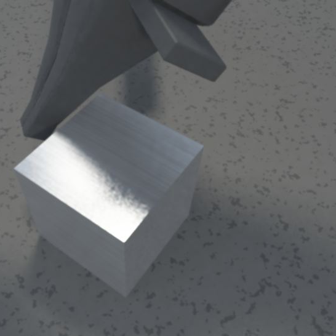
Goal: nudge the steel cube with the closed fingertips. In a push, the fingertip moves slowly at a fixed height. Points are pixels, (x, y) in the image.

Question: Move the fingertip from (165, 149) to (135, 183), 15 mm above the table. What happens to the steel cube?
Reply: It slides along with almost no turn.
